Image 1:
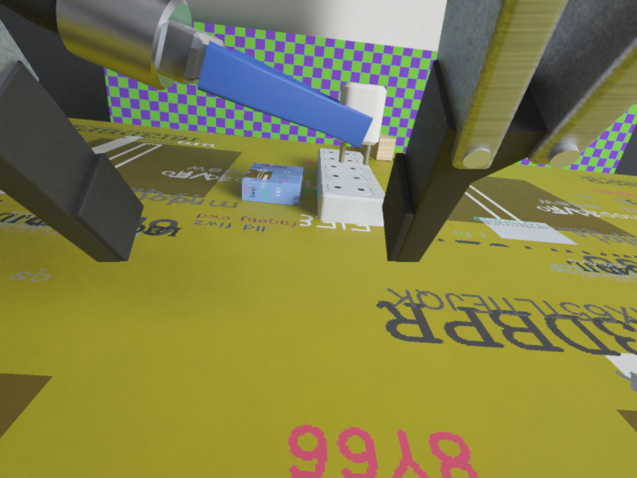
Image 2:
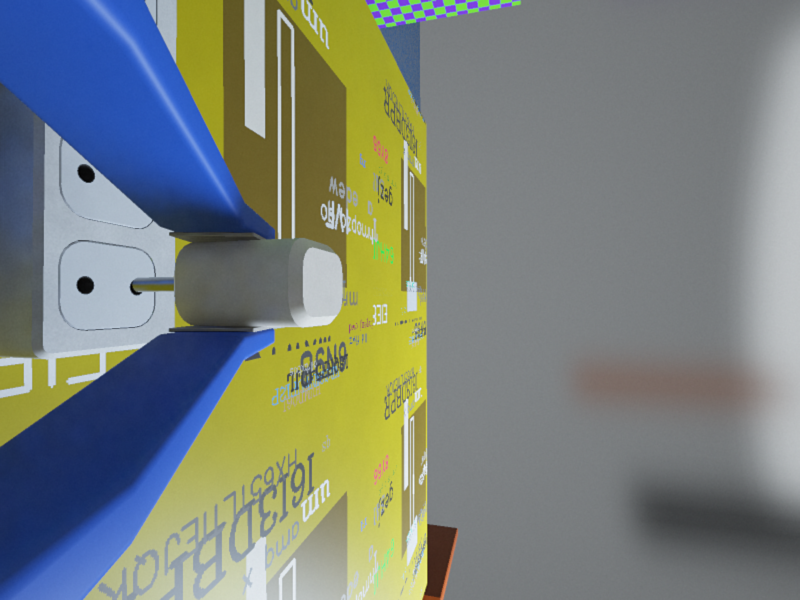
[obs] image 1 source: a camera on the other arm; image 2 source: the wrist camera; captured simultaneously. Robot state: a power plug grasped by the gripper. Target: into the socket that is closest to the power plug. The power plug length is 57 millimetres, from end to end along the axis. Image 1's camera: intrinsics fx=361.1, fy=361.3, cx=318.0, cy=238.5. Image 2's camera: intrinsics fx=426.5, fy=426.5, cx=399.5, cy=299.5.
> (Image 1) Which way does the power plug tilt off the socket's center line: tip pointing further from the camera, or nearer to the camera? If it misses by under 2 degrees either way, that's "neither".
neither

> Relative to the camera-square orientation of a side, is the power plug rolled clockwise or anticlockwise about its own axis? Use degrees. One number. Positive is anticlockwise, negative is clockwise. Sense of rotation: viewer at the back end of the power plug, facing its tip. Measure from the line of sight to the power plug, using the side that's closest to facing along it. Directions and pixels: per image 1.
7.2

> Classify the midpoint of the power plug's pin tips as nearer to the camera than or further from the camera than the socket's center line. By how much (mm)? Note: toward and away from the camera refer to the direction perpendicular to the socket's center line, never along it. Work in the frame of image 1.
0.0 mm

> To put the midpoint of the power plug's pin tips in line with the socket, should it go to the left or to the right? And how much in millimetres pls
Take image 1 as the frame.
Left, 0.1 mm
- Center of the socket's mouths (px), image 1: (349, 188)
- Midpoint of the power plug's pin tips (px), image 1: (353, 163)
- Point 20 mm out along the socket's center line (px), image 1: (353, 163)
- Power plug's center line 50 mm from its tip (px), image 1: (362, 95)
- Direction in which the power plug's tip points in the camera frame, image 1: [-0.10, 0.91, 0.41]
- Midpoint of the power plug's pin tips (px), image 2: (162, 285)
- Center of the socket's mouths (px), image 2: (112, 286)
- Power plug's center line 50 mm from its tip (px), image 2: (301, 284)
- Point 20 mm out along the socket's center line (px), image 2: (161, 285)
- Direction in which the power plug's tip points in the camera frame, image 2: [-0.97, 0.00, 0.26]
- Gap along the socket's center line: 20.2 mm
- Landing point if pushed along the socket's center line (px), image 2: (112, 286)
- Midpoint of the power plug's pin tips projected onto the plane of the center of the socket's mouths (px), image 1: (349, 188)
